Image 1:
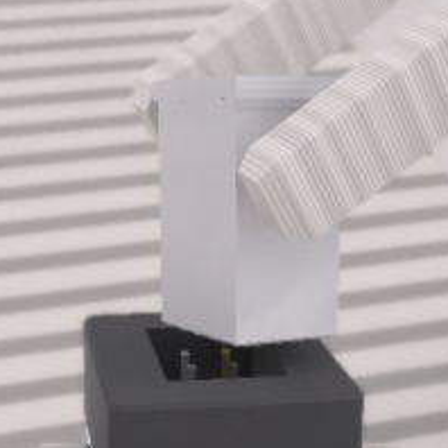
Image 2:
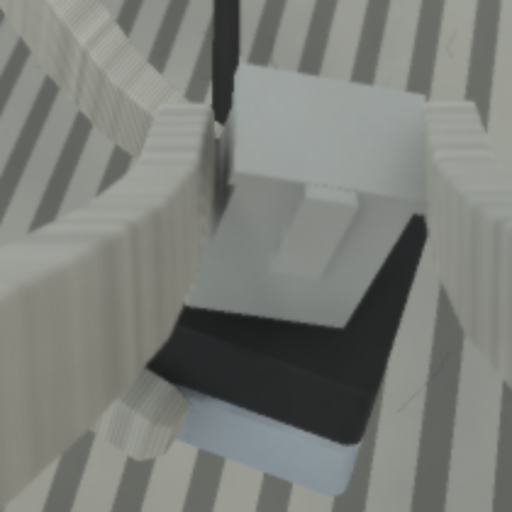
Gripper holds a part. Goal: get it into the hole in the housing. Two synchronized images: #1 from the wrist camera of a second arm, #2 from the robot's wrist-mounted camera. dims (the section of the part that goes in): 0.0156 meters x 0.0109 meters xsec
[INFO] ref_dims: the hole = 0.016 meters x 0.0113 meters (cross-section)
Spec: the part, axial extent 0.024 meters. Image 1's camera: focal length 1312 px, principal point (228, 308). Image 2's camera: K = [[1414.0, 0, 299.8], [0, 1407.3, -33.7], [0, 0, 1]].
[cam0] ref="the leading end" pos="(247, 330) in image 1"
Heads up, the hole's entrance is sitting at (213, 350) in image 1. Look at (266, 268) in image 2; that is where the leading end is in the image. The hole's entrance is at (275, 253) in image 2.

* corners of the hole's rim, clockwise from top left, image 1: (144, 328), (253, 323), (289, 375), (167, 381)
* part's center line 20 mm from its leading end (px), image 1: (245, 122)
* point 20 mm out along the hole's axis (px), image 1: (216, 146)
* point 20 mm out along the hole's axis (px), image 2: (299, 131)
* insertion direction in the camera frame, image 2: [-0.12, 0.70, 0.71]
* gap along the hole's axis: 2.0 mm
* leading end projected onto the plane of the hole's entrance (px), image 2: (263, 279)
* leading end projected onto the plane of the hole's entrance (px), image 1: (246, 349)

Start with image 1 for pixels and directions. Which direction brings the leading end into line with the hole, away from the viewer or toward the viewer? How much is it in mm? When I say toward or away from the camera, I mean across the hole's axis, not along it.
toward, 0.5 mm

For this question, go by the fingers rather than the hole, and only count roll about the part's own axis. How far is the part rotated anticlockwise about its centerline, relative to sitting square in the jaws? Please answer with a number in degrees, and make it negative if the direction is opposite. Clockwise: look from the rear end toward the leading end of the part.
-1

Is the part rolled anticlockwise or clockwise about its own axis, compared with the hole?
anticlockwise

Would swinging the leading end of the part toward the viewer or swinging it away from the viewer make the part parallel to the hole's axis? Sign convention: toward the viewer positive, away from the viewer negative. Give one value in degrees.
-8

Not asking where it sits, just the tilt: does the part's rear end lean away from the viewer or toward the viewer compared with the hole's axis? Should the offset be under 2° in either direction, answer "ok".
away

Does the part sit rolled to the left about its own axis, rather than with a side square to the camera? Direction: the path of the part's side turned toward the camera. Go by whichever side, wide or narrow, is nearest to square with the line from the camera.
no

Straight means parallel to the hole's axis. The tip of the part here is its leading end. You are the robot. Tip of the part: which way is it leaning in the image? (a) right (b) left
a

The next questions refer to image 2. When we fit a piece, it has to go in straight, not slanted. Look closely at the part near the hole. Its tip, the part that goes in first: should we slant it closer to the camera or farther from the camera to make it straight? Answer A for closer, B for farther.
A

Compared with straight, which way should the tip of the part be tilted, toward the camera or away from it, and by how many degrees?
Toward the camera, 2°

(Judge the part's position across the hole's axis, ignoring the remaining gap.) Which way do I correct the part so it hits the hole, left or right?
right

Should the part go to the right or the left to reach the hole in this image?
The right
